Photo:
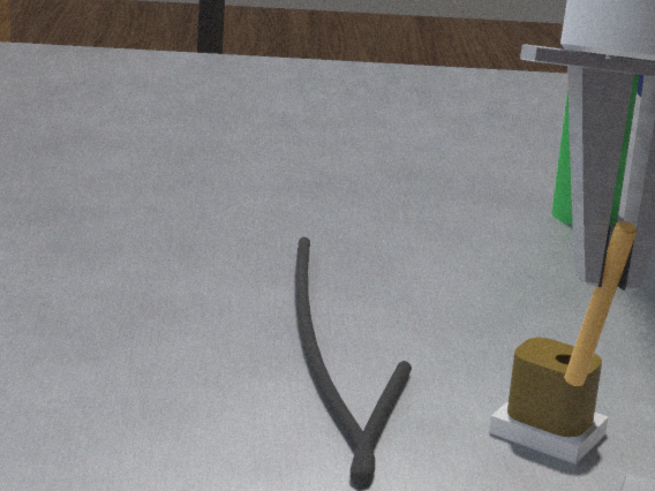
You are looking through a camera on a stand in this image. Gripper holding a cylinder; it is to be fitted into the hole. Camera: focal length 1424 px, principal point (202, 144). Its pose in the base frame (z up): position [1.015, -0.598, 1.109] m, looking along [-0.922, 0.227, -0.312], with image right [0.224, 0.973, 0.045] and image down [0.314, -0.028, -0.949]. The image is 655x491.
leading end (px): (573, 380)
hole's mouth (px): (567, 359)
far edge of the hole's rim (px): (568, 354)
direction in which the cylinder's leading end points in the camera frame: [-0.12, 0.84, 0.53]
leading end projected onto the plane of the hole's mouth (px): (572, 393)

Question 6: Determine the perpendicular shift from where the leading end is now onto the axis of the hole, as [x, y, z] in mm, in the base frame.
[-28.9, 12.4, 0.0]

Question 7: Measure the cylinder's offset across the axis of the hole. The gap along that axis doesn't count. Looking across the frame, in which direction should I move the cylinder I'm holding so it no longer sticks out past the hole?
To the left.

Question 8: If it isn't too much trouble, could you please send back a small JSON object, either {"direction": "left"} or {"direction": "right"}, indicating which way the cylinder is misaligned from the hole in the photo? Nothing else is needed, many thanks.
{"direction": "right"}

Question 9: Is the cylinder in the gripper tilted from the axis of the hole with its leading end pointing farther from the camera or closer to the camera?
farther

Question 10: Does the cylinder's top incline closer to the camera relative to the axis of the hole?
yes

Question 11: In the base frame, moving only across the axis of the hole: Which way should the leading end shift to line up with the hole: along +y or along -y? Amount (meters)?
+y, 0.0124 m

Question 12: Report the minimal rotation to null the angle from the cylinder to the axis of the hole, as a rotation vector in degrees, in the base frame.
[1, -15, 0]

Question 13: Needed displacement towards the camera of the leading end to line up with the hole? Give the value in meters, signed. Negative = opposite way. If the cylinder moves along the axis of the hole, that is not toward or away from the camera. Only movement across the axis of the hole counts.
-0.0312

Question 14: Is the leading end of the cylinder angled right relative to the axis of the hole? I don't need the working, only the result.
no

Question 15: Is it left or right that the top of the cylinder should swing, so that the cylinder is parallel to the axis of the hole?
left
